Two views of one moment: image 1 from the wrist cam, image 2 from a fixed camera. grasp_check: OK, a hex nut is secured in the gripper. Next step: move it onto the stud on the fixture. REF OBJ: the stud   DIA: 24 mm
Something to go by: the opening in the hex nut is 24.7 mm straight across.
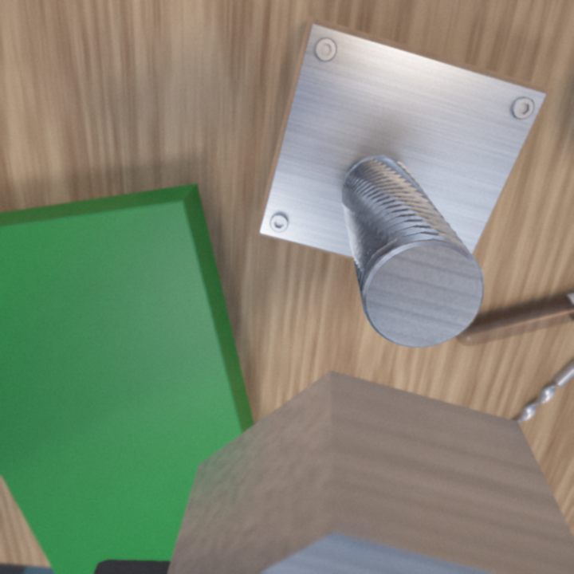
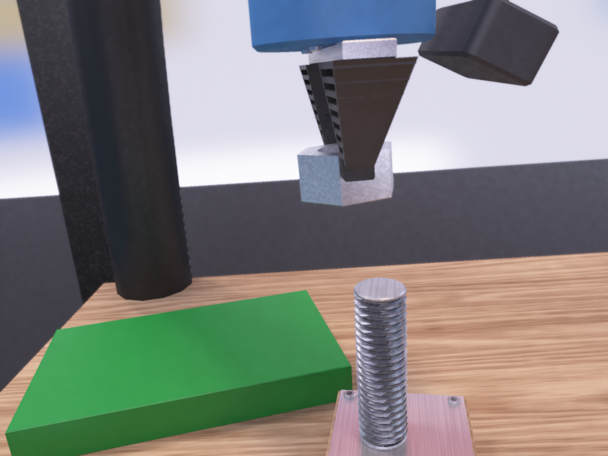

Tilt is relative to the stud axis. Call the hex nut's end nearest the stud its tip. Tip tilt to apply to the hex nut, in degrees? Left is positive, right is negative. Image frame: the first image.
+2°
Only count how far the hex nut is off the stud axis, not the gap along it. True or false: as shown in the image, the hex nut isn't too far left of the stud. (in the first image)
False
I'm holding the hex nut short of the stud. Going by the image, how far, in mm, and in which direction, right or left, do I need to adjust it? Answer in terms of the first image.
16.4 mm, right
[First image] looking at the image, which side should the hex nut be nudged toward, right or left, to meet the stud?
right
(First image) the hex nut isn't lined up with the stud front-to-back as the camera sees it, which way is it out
back, away from the camera
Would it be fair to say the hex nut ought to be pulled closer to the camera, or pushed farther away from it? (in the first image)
pulled
